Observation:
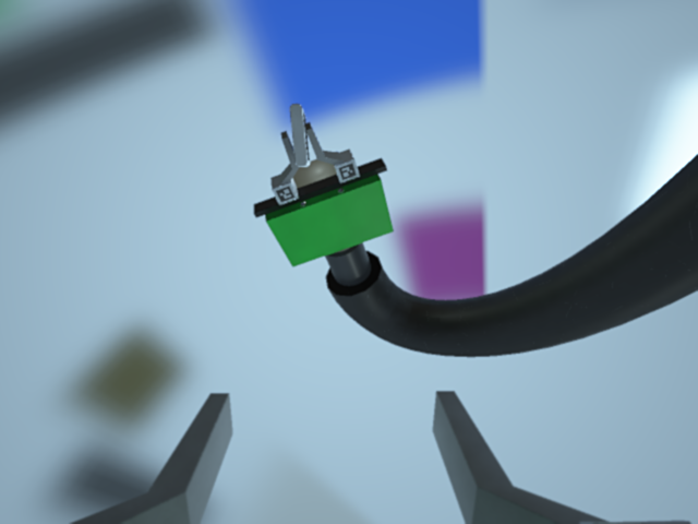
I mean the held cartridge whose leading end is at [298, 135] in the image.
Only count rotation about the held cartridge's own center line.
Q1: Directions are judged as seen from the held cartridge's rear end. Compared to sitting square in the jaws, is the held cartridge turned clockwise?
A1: no

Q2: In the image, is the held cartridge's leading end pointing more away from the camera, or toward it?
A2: toward
